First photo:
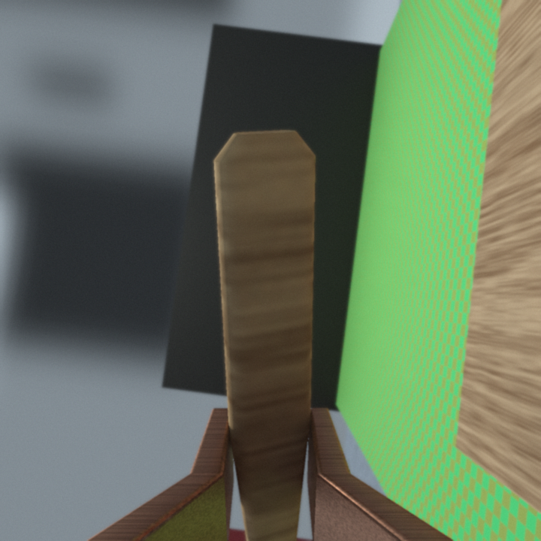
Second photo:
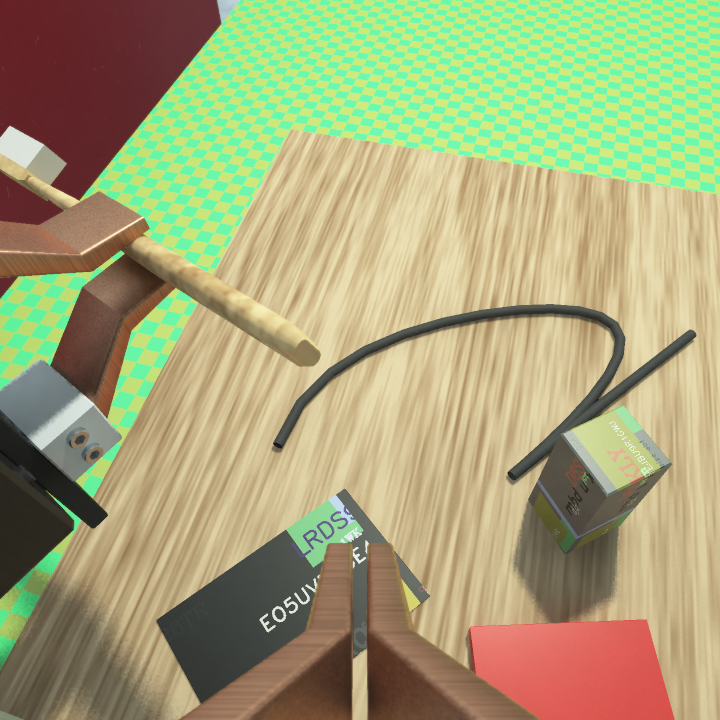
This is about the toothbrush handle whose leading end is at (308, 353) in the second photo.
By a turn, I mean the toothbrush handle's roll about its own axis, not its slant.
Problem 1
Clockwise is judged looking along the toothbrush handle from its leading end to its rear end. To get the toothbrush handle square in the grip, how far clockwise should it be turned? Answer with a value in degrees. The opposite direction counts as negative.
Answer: +19
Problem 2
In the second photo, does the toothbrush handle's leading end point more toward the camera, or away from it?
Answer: toward
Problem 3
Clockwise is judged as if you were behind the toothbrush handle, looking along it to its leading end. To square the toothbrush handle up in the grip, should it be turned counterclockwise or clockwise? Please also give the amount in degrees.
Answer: counterclockwise, 19 deg
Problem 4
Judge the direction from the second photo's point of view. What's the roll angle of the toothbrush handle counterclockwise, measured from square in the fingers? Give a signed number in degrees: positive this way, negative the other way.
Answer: +19
